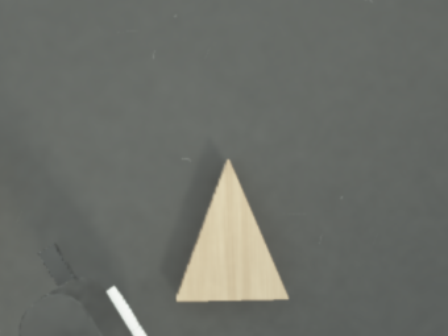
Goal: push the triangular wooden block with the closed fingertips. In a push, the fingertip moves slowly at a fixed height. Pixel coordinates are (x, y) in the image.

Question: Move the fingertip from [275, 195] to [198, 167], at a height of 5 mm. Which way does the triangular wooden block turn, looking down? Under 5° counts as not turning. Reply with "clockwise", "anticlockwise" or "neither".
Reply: anticlockwise
